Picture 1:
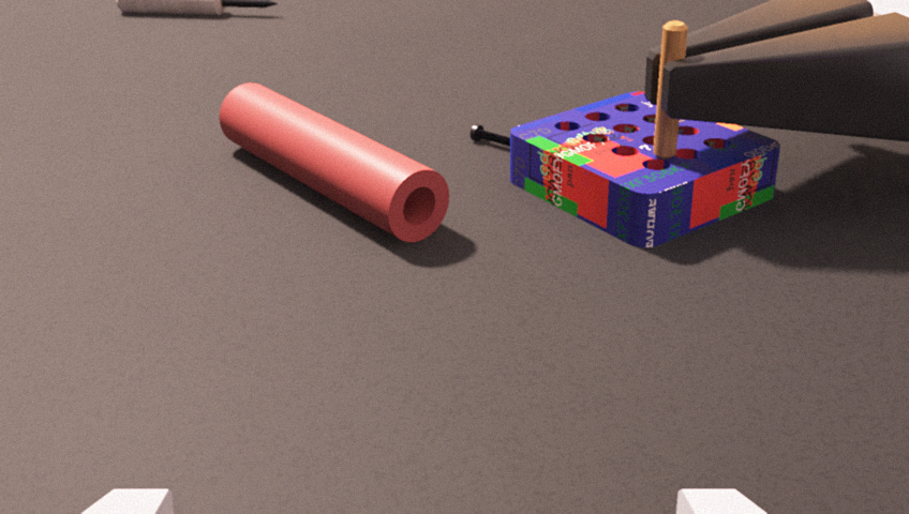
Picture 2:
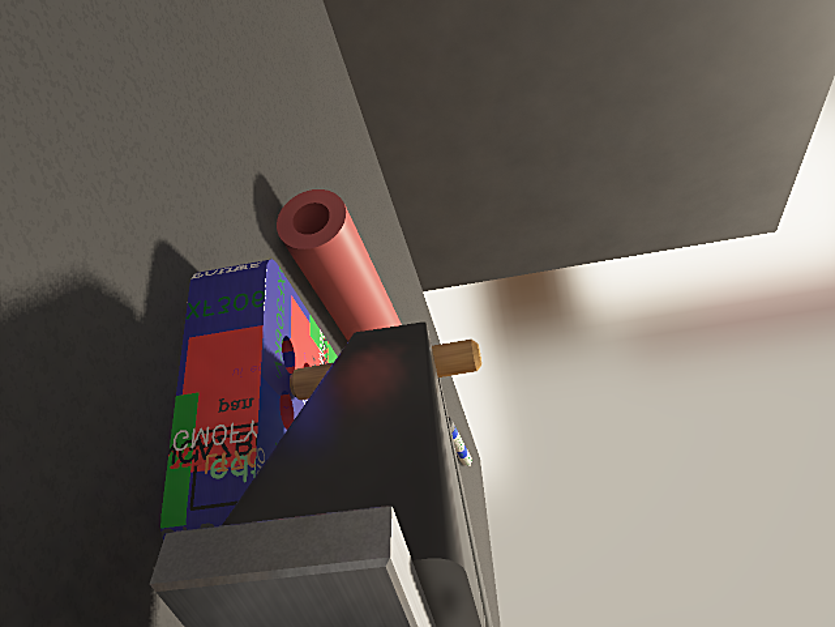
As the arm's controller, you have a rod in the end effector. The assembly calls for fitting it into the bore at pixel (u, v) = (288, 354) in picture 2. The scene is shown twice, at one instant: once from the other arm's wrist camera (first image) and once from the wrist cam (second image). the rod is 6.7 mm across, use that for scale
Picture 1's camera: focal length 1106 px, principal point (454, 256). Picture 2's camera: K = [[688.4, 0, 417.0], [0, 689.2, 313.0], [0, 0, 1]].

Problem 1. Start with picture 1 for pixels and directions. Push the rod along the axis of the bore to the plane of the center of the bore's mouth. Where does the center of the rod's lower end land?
(664, 156)
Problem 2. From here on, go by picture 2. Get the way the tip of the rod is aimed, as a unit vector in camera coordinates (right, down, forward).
[-0.97, 0.17, 0.14]
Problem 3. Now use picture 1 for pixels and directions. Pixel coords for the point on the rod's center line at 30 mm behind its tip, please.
(672, 57)
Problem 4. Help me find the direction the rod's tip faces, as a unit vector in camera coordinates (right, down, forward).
[0.01, 0.87, 0.49]
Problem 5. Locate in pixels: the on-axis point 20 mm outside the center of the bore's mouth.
(661, 98)
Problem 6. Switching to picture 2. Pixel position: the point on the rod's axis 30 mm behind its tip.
(432, 362)
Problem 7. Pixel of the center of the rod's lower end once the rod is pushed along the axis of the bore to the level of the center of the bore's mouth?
(292, 385)
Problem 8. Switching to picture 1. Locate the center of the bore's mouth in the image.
(656, 164)
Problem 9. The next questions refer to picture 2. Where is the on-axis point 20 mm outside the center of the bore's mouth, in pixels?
(380, 339)
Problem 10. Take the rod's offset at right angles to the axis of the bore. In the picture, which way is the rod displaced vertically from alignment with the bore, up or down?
Down
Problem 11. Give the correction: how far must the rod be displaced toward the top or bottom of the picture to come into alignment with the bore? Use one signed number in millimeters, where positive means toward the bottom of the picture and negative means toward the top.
-6.5 mm
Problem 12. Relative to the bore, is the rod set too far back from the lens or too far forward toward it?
Too far forward toward the lens, 0.6 mm.
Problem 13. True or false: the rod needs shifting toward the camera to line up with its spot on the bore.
False
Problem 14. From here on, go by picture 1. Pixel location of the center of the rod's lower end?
(664, 155)
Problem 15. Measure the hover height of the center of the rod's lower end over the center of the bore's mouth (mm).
0.2 mm
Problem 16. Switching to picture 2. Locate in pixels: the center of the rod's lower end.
(293, 385)
